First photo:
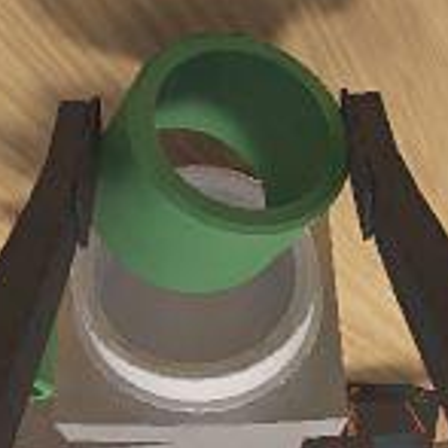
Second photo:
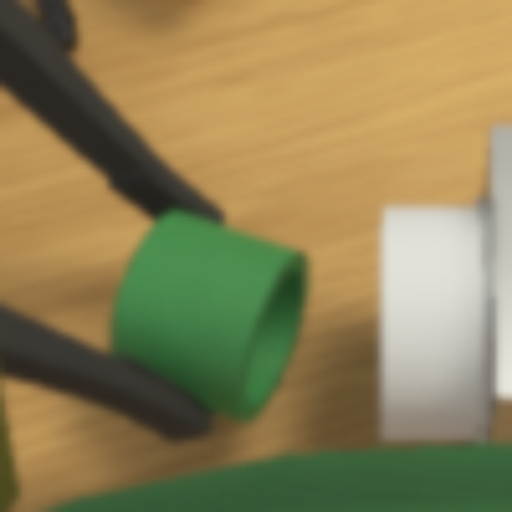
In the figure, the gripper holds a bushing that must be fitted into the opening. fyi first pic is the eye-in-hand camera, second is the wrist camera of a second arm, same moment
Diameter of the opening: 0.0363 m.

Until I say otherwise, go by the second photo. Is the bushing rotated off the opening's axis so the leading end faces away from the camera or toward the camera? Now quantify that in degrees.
10° toward
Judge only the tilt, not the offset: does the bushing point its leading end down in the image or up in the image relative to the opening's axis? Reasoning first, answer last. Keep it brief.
Leading end at (275, 337)
20 mm back along its center line: (181, 306)
If it were straight, that would be at (172, 336)
The difference has a component of 30.7 px up in the image
At about 5.16 px/mm, that's 30.7 / 5.16 = 5.9 mm
Its rear end leans asin(5.9 / 20) = 17° that way, so its leading end points down in the image
Answer: Down
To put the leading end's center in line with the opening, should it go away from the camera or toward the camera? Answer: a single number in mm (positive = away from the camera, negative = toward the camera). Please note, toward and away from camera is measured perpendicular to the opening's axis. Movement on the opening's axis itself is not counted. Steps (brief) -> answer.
The second photo: leading end at (275, 337), opening at (381, 323)
The first photo: leading end at (187, 197), opening at (194, 268)
Let g be the gap along the axis, d the offset away from the second photo's camera, and s the offset downward in the second photo
s ≈ 3.0 mm
In the second photo it looks 20.4 mm out along the axis: 1.0 g = 20.4
In the first photo it looks 12.5 mm out along the axis: 0.33 g + 0.8 d + 0.49 s = 12.5
Solving: g = 20.4 mm, d = 5.4 mm
Answer: -5.4
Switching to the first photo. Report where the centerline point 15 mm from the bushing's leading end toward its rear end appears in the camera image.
(217, 160)
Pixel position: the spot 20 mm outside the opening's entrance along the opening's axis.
(189, 230)
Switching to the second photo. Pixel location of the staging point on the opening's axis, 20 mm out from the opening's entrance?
(275, 322)
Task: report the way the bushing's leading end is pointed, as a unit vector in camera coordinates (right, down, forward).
[0.94, 0.32, -0.16]
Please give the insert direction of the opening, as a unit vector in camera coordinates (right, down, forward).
[1.00, 0.01, 0.01]
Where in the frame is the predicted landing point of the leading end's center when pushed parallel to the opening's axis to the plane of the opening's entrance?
(381, 339)
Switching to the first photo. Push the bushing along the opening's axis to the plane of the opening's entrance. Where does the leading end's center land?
(192, 239)
